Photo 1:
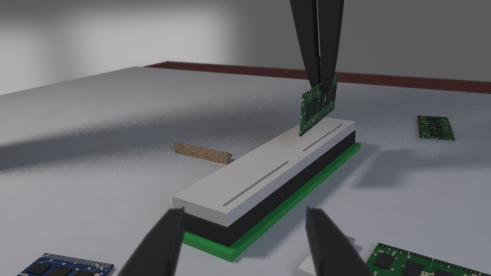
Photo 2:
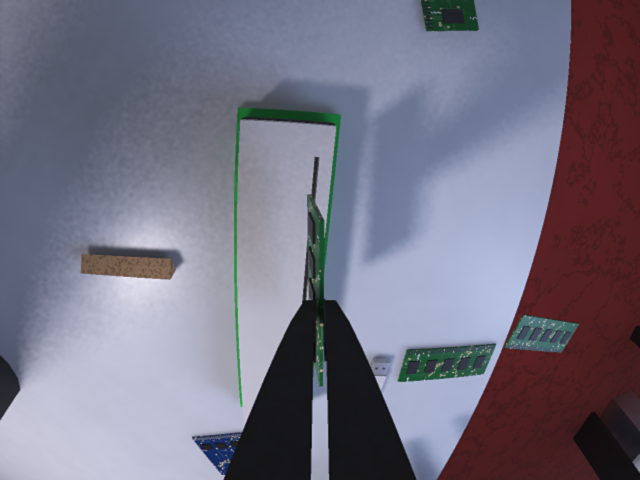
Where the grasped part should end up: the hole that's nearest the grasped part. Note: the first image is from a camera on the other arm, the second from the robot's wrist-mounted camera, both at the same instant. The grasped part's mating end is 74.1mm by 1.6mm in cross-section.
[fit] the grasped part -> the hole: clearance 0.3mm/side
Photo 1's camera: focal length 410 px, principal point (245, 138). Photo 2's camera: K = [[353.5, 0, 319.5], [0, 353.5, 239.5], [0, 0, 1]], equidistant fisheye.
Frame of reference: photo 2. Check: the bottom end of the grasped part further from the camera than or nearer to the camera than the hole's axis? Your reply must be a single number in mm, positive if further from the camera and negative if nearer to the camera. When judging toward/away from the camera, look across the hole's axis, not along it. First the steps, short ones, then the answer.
Photo 2: leading end at (309, 276), hole at (309, 236)
Photo 1: leading end at (318, 121), hole at (324, 136)
Let g be the gap along the axis, d the offset away from photo 2's camera, and s the offset to the right in photo 2
s ≈ -2.2 mm
In photo 2 it looks 17.2 mm out along the axis: 0.38 g + 0.93 d + 0.02 s = 17.2
In photo 1 it looks 11.5 mm out along the axis: 0.94 g - 0.32 d - 0.07 s = 11.5
Solving: g = 16.1 mm, d = 11.9 mm
So: 11.9
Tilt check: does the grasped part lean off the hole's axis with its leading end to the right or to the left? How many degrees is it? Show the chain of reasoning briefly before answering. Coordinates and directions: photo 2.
Leading end at (309, 276)
30 mm back along its center line: (321, 315)
If it were straight, that would be at (314, 315)
The difference has a component of 6.7 px to the right
At about 2.75 px/mm, that's 6.7 / 2.75 = 2.4 mm
Its tail end leans asin(2.4 / 30) = 5° that way, so its leading end points to the left
So: 5° left
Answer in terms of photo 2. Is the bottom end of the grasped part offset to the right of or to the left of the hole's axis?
left
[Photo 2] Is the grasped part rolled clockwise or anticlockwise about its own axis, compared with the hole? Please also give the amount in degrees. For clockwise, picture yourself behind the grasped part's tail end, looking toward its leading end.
5° anticlockwise
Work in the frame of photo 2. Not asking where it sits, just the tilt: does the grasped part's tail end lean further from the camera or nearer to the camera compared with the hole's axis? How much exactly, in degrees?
1° further
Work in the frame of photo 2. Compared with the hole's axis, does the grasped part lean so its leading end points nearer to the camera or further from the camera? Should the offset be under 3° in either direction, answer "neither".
neither
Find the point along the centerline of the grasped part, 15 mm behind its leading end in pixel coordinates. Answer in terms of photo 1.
(320, 103)
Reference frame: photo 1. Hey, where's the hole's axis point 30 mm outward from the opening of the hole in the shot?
(325, 100)
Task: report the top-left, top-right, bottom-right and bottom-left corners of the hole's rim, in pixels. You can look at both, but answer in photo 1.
(302, 150), (340, 124), (342, 124), (305, 150)
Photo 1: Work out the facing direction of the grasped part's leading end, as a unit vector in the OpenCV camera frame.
[-0.02, 0.93, 0.38]
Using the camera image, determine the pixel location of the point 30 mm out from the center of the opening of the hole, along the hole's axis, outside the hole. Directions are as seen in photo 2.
(314, 265)
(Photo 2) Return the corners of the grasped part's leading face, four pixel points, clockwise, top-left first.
(307, 197), (311, 197), (312, 338), (309, 339)
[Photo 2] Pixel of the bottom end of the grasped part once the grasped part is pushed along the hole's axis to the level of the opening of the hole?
(308, 260)
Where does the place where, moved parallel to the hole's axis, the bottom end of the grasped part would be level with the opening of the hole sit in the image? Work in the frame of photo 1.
(317, 141)
